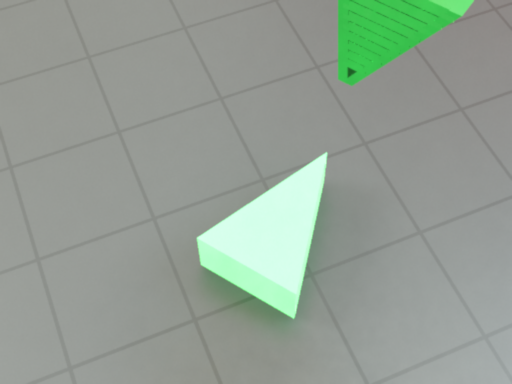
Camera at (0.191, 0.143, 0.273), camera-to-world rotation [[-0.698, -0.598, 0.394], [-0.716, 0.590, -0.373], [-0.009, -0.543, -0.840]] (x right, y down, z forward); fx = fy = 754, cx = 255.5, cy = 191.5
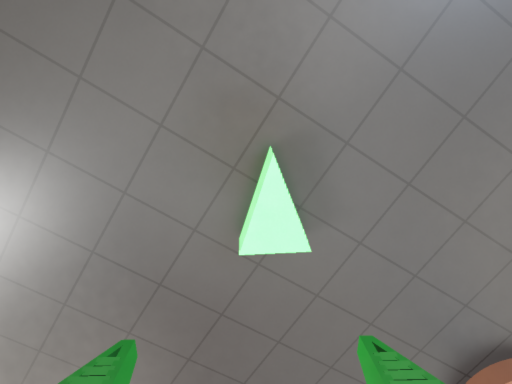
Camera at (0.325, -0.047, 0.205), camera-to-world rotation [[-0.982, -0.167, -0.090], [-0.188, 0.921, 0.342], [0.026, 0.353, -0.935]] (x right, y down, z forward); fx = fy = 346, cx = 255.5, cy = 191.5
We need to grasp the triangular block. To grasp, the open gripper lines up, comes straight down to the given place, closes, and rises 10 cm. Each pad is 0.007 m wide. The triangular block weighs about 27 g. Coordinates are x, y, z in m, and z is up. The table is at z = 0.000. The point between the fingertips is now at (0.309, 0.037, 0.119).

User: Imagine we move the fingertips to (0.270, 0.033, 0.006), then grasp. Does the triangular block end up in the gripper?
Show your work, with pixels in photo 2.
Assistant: Open fingertips: (253, 212) and (365, 211)
Their height above the table: 0.006 m
Way in: a finger hits the triangular block at (247, 228).
Answer: No
